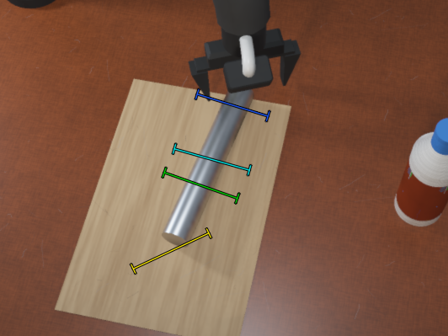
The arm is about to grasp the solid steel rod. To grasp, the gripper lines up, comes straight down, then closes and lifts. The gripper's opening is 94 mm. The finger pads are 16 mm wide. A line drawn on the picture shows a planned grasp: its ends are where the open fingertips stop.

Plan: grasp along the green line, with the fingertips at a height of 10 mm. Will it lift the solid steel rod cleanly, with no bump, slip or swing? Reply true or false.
false
